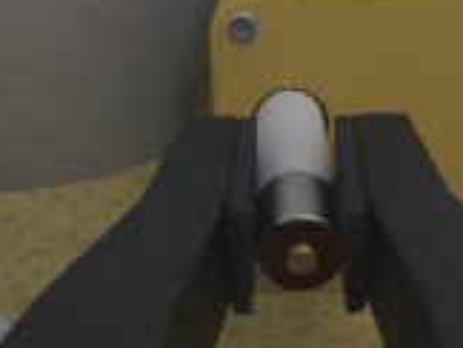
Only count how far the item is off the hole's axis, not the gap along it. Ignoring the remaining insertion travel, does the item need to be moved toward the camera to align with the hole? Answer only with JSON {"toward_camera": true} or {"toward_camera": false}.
{"toward_camera": false}
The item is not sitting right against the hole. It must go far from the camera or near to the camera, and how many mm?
Far from the camera, by 1.5 mm.
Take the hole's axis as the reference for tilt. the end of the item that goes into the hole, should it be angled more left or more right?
right
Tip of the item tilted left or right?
Left
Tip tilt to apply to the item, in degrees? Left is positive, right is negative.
-2°
